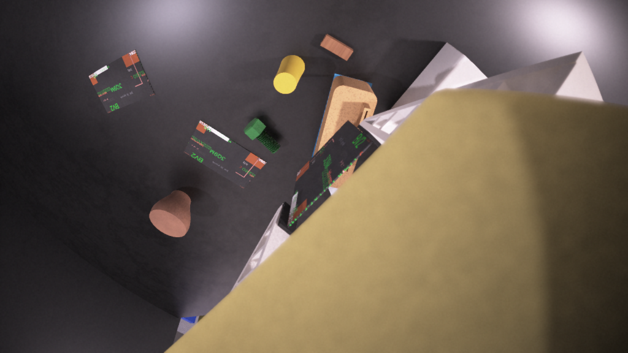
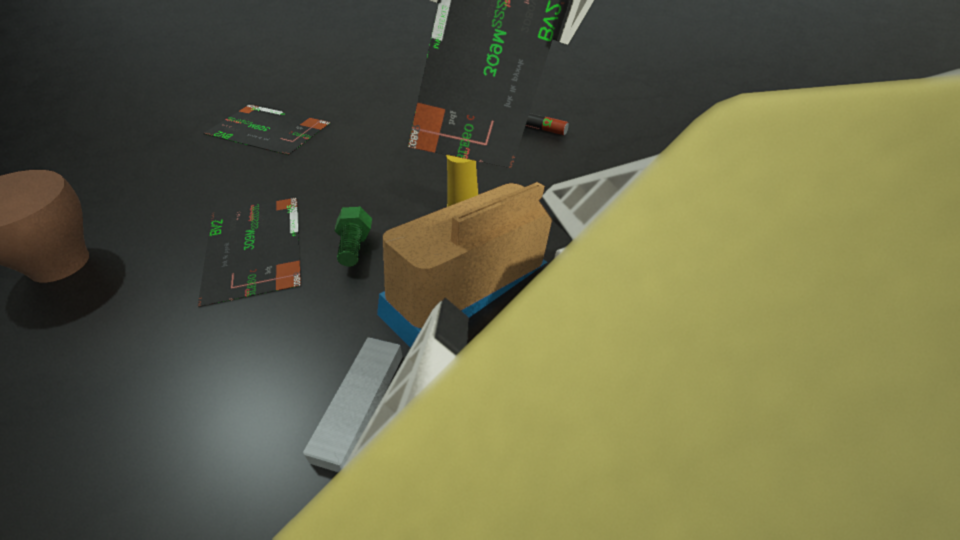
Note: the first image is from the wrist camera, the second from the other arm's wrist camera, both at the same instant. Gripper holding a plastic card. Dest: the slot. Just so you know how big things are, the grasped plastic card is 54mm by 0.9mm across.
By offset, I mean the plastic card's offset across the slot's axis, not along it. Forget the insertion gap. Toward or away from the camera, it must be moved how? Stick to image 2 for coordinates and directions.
Toward the camera
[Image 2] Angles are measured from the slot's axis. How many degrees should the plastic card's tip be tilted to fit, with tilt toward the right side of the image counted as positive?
10°
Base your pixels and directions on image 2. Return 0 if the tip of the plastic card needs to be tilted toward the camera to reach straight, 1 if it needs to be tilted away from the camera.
1
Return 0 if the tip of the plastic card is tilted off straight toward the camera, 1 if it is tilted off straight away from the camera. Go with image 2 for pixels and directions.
0
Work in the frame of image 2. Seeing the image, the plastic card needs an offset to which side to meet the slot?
The right
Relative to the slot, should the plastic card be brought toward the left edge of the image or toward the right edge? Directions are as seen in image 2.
It should be brought toward the right edge.
